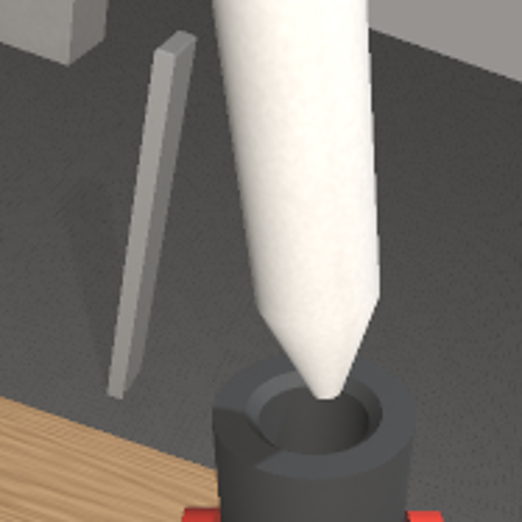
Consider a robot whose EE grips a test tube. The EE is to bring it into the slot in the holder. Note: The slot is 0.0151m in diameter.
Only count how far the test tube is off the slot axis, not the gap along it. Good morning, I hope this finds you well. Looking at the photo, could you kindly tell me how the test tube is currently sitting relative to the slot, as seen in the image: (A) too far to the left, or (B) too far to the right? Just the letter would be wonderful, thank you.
B
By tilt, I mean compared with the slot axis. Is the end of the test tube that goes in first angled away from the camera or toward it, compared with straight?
toward
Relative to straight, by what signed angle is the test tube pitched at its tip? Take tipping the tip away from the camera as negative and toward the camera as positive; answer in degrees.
+4.7°
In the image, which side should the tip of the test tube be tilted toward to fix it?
Left
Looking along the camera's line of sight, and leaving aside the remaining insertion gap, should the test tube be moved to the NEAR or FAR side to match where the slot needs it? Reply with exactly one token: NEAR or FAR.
FAR
